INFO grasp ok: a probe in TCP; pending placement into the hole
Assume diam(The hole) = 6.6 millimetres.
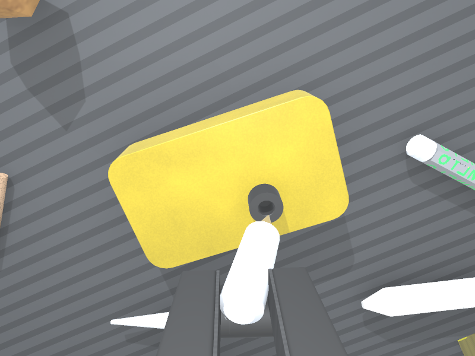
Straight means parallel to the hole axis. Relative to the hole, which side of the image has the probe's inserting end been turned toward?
Right
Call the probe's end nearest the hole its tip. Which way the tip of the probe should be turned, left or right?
It should be turned to the left.
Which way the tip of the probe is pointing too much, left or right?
It points too much to the right.
